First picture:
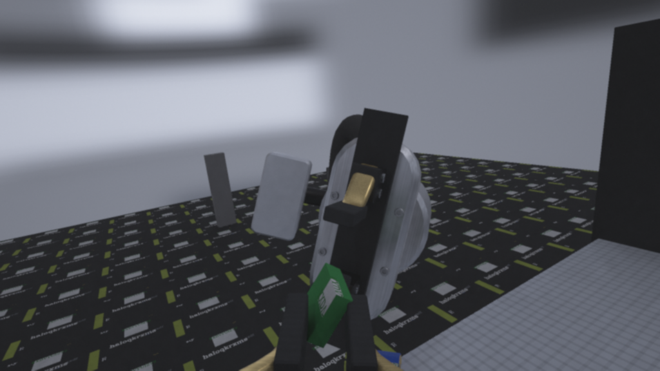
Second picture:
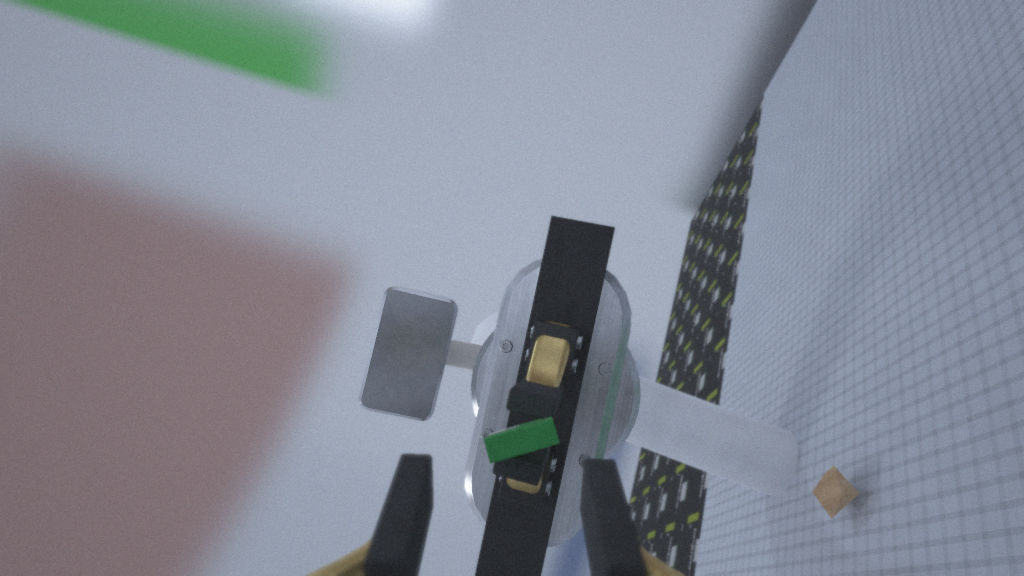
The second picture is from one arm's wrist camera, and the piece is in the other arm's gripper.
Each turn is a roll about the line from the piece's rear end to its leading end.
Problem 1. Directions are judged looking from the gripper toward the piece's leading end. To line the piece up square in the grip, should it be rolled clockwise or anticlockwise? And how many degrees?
29° anticlockwise
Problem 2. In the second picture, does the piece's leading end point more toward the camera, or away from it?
toward
